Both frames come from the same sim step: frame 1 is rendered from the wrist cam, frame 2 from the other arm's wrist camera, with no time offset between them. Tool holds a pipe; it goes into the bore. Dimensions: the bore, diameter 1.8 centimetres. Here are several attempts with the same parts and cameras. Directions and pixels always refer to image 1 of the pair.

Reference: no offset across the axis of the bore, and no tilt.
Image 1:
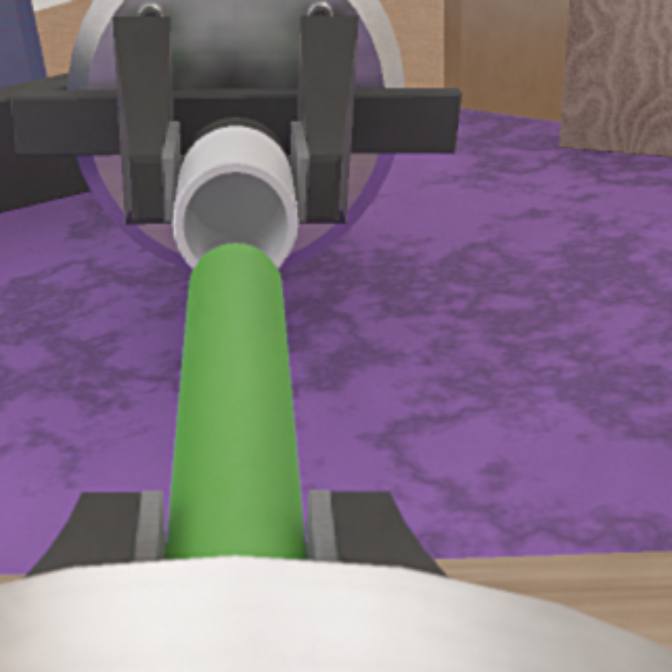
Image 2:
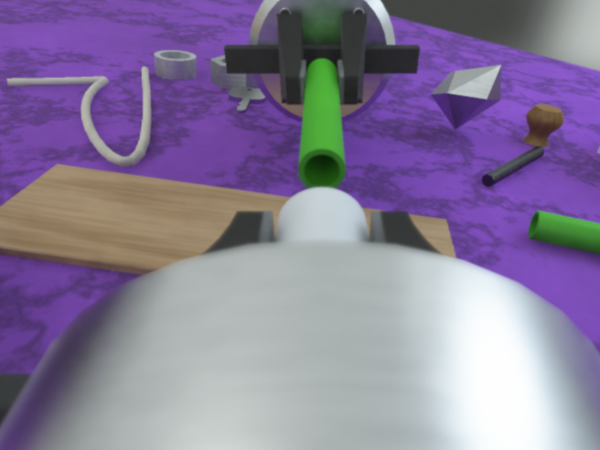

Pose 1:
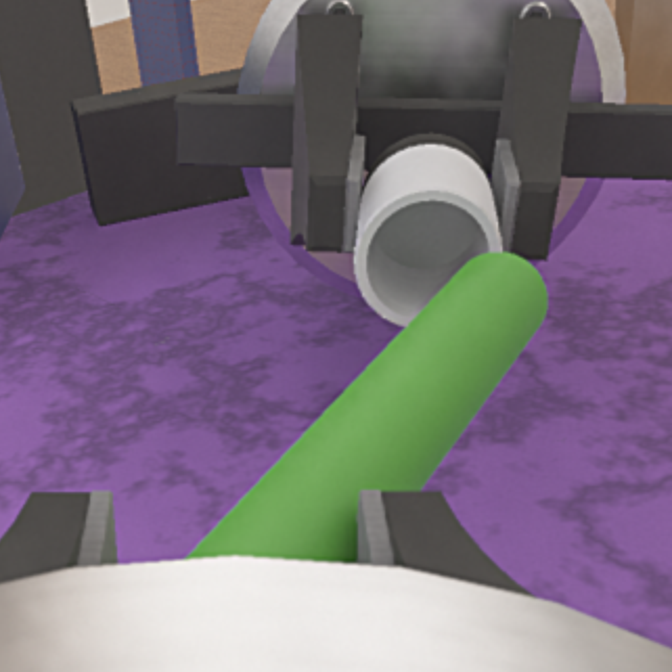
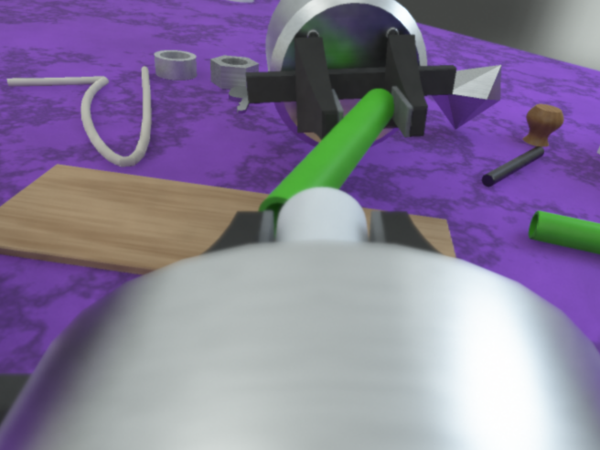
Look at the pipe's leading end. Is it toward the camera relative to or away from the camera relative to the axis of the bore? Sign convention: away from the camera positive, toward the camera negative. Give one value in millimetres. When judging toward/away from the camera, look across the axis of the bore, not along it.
5
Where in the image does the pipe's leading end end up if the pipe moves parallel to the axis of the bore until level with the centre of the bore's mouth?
(495, 283)
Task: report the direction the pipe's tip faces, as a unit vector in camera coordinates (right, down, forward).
[0.48, -0.54, 0.69]
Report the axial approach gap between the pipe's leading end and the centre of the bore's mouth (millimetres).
6 mm

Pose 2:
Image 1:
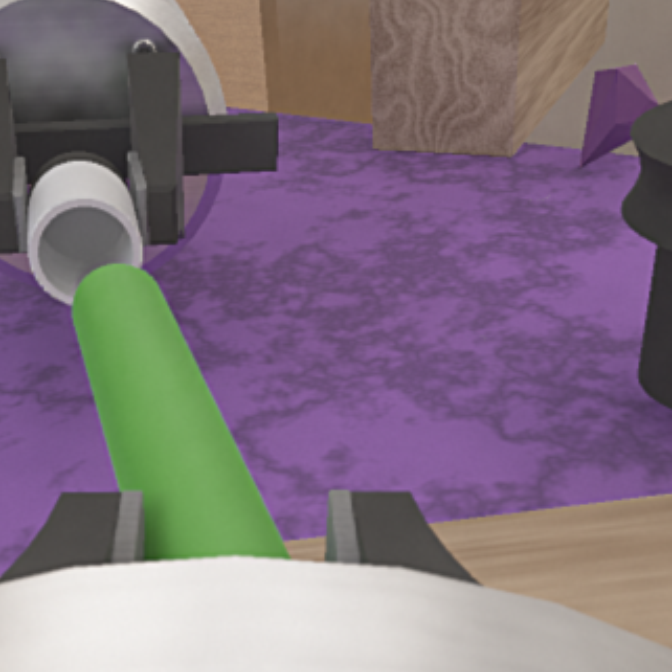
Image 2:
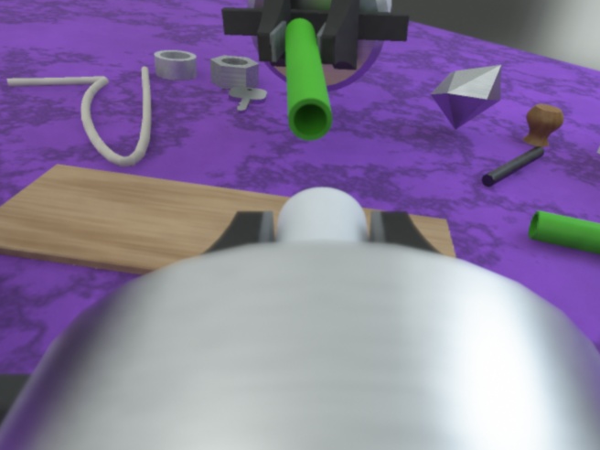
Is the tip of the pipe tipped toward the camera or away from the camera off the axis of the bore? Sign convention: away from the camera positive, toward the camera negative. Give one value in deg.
3
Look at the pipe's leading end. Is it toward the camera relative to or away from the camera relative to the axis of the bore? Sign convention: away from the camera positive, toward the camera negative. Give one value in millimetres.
-8
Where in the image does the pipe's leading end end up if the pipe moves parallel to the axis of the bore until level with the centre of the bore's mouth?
(101, 208)
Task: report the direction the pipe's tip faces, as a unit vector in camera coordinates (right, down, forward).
[-0.21, -0.55, 0.81]
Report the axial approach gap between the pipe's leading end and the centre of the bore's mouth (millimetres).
47 mm

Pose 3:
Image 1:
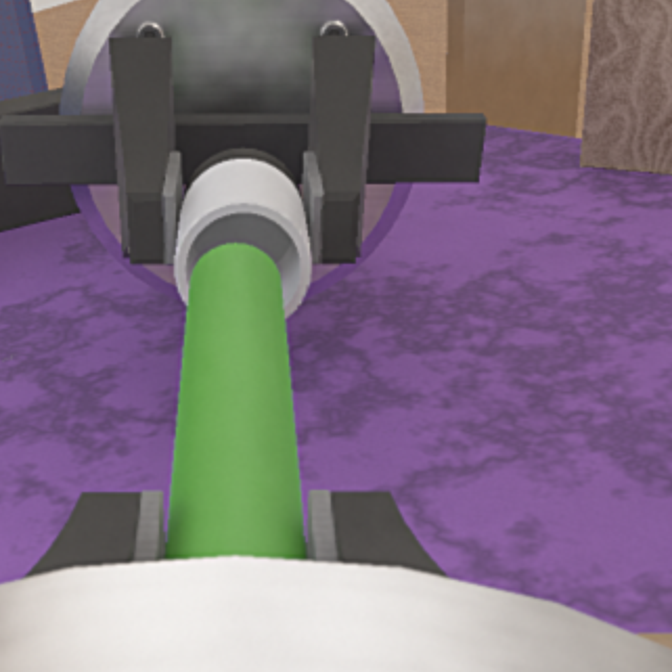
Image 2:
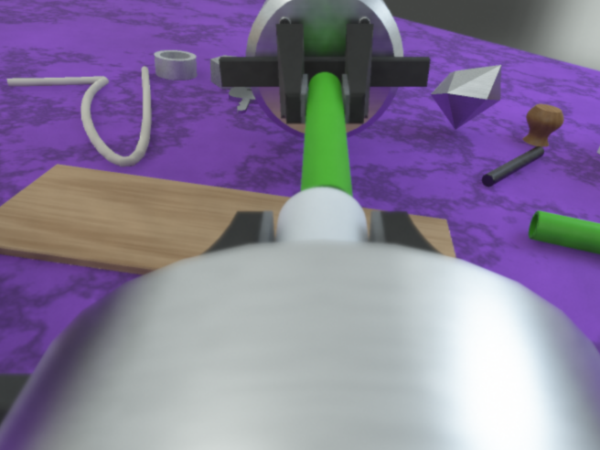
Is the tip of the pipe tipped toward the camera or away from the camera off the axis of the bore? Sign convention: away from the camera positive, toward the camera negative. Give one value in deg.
0
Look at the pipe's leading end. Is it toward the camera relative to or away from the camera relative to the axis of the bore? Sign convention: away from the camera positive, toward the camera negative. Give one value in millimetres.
0
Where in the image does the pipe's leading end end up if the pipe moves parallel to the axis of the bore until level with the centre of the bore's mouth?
(235, 270)
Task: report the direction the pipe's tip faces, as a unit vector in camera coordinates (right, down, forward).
[0.01, -0.59, 0.80]
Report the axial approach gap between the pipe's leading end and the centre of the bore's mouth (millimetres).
8 mm

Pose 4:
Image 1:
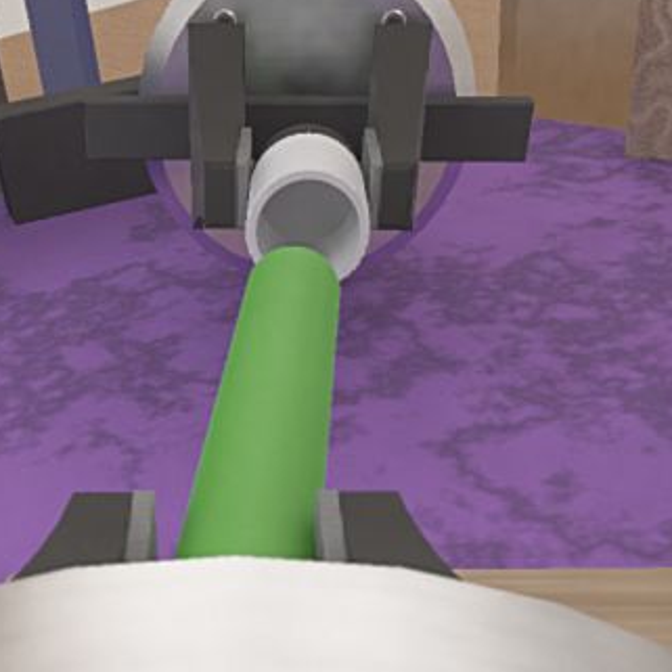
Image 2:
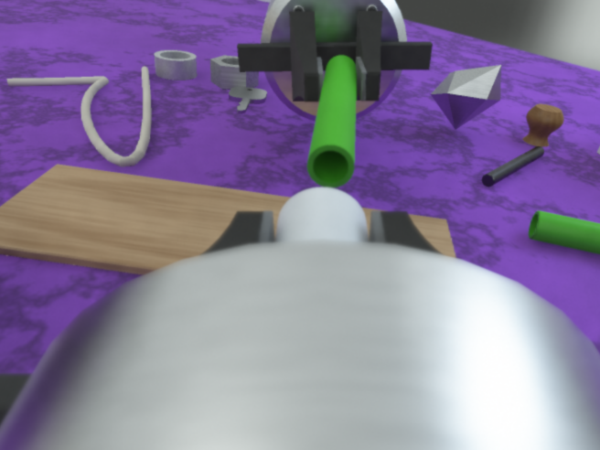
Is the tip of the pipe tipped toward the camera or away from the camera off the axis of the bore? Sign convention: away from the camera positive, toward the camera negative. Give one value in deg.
0
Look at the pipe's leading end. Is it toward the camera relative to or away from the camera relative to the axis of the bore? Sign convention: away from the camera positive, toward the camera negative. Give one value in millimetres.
-1
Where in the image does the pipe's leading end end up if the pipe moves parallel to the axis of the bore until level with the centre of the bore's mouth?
(293, 227)
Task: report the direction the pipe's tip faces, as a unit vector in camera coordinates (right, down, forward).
[0.12, -0.59, 0.80]
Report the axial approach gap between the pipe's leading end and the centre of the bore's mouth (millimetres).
30 mm
